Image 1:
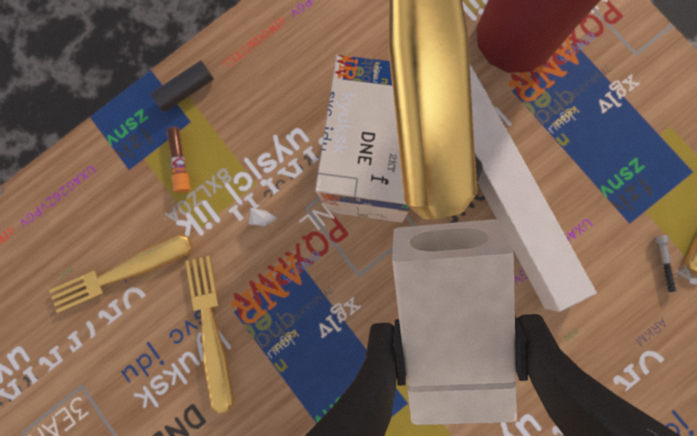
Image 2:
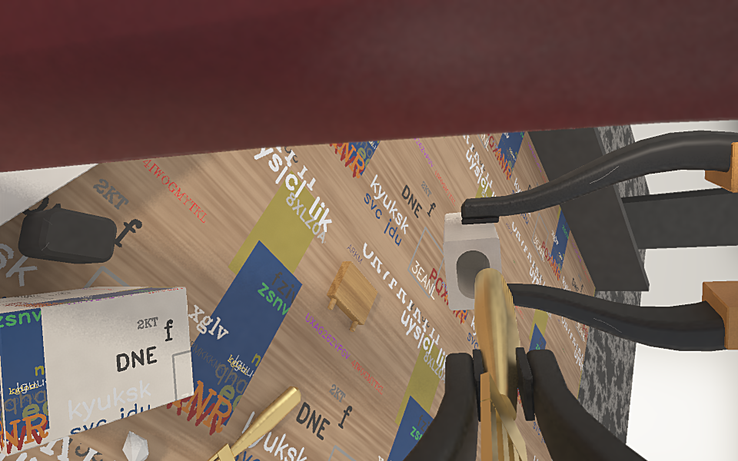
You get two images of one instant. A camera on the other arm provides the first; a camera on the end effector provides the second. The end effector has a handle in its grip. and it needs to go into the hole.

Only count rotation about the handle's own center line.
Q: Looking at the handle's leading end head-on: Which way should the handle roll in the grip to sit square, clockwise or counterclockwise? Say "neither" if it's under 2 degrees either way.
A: Counterclockwise
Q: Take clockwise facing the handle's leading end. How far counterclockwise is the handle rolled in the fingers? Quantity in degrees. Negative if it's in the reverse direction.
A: -20
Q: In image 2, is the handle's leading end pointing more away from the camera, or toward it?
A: Away
